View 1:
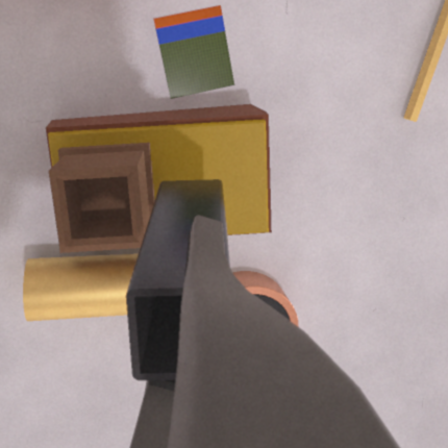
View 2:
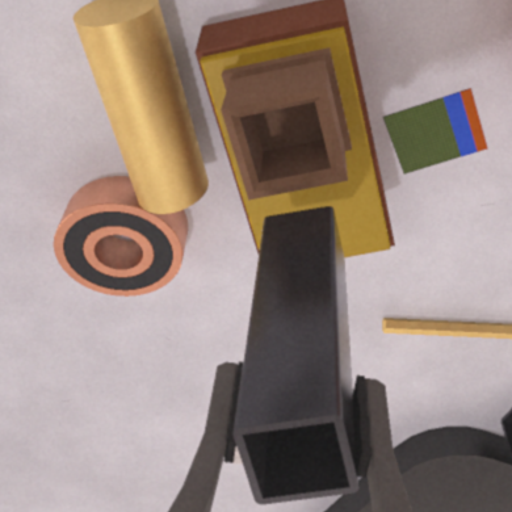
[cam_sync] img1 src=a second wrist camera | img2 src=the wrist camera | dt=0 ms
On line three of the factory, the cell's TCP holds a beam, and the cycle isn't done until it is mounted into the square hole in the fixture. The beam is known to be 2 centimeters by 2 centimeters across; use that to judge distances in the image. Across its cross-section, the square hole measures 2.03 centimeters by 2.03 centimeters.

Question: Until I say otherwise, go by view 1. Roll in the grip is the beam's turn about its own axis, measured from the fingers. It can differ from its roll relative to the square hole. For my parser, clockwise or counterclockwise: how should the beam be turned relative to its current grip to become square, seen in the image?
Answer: clockwise
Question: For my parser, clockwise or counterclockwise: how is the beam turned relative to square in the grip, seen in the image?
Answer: counterclockwise
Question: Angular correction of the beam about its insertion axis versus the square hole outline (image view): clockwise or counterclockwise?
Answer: counterclockwise
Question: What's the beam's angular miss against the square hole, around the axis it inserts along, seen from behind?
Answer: 2 degrees clockwise
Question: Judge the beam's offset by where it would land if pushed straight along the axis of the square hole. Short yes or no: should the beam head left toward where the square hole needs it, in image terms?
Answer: Yes
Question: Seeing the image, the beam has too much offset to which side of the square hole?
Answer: The right
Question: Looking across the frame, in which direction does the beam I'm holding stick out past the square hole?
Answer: To the right.
